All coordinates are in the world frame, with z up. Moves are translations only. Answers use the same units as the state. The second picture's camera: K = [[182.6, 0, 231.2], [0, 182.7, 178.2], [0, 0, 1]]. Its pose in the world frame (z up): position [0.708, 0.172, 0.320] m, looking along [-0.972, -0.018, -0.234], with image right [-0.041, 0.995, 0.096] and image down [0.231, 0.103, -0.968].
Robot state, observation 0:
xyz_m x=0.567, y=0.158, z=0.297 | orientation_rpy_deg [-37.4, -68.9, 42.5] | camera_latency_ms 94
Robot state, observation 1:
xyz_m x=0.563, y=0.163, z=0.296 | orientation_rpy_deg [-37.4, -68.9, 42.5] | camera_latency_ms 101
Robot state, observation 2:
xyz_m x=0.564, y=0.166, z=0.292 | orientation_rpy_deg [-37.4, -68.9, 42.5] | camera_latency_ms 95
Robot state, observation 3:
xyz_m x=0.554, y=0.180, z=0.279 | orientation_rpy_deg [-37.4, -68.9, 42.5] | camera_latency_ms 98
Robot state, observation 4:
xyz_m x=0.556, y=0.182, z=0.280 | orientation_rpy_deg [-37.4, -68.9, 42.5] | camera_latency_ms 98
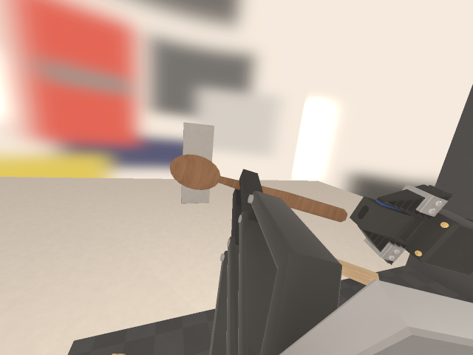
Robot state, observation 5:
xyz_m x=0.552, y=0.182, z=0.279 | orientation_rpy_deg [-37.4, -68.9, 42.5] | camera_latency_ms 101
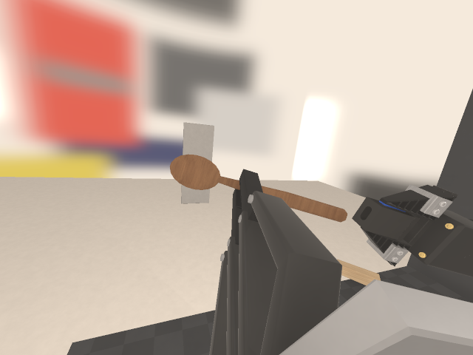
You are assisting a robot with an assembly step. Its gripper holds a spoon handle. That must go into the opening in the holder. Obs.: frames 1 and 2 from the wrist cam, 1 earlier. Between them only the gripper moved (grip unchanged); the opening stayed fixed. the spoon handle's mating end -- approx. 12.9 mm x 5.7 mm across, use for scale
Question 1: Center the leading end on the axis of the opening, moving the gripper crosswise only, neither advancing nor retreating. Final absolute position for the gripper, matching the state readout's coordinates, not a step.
x=0.553, y=0.184, z=0.288
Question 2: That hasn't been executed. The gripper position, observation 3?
x=0.554, y=0.180, z=0.279
